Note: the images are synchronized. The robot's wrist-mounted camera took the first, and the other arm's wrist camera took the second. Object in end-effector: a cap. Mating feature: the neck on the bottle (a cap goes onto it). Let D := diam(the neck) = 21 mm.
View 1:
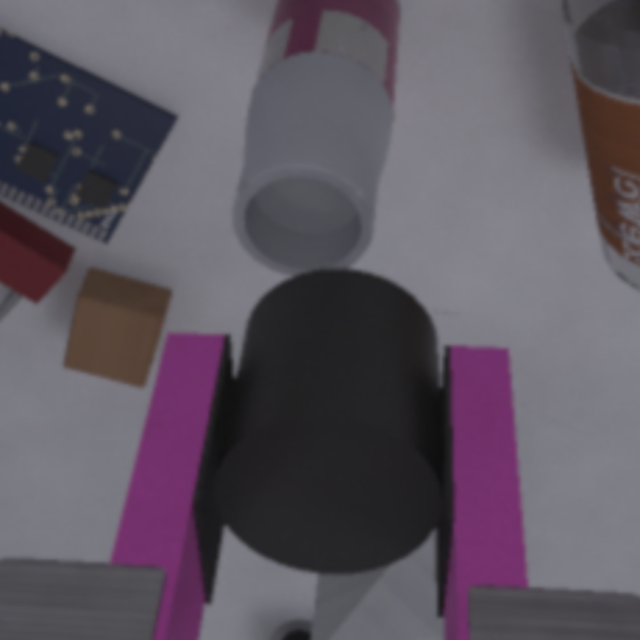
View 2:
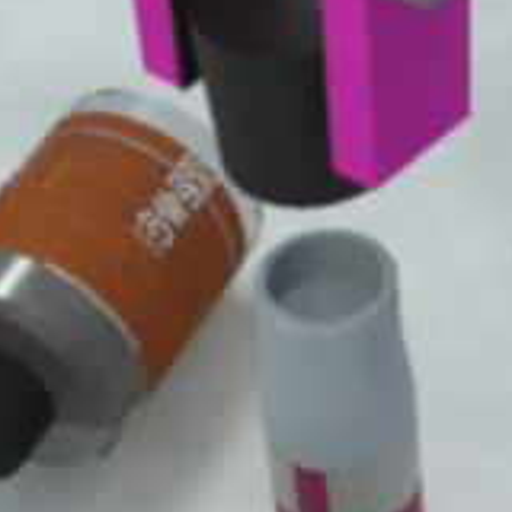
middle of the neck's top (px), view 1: (302, 224)
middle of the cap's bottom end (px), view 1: (341, 344)
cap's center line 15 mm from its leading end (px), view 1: (334, 422)
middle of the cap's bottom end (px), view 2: (313, 143)
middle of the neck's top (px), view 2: (325, 277)
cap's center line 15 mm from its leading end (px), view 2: (299, 63)
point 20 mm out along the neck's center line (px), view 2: (314, 175)
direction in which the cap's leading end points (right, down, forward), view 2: [0.10, 0.65, 0.75]
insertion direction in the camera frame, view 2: [0.05, 0.68, 0.74]
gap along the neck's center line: 17 mm
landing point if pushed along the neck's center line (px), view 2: (322, 228)
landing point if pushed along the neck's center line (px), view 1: (349, 265)
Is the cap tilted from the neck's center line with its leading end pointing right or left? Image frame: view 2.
right
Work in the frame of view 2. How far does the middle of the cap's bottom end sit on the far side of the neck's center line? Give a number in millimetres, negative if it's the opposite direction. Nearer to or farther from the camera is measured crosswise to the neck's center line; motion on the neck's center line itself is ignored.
10
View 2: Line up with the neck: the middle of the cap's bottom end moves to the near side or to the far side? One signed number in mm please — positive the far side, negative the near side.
-10
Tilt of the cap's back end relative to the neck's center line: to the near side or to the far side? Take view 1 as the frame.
near side
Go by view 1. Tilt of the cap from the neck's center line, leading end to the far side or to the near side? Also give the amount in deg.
3° to the far side
